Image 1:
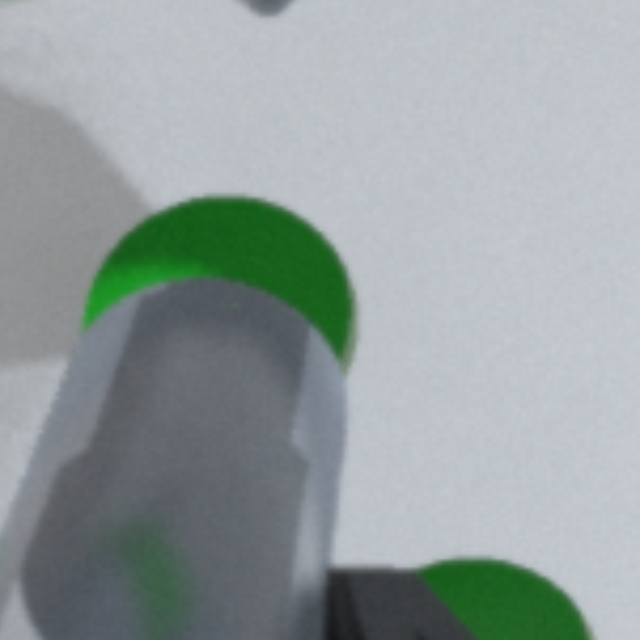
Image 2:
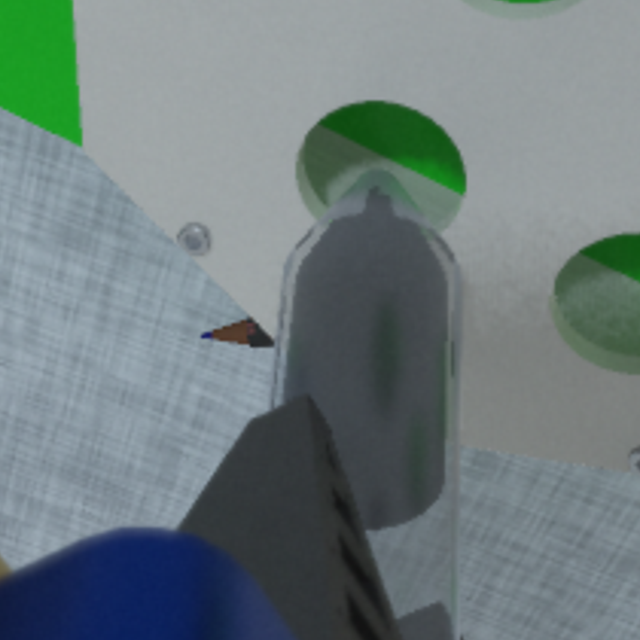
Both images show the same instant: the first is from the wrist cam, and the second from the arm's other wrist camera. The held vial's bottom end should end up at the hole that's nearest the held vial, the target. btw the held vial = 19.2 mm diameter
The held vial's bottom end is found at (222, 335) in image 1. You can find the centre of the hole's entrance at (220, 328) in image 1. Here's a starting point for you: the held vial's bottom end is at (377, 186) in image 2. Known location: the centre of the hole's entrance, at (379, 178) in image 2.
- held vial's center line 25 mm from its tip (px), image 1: (191, 455)
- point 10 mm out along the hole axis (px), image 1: (234, 361)
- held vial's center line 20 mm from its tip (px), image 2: (369, 300)
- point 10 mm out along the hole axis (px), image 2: (362, 224)
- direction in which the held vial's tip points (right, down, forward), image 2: [0.15, -0.73, 0.66]
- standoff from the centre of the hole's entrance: 2 mm
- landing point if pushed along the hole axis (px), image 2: (380, 178)
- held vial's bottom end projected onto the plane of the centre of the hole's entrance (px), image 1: (220, 329)

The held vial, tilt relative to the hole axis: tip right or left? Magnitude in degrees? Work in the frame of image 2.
10 degrees left

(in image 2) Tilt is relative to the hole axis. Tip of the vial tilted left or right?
Left

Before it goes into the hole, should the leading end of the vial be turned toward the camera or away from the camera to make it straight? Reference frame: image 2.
away

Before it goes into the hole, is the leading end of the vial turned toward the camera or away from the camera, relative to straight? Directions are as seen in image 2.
toward

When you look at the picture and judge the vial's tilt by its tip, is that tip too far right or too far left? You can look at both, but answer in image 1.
The tip is too far right.

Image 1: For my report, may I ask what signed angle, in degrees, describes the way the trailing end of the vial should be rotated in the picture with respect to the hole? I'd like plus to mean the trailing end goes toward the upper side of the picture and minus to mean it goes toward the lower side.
+5°
